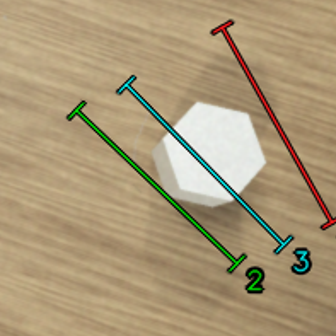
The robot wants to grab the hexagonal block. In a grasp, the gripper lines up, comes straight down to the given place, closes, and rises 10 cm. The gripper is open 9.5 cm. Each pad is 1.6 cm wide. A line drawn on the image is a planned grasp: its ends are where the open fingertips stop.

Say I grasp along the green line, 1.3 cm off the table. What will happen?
A finger catches its edge, and pushes it aside.
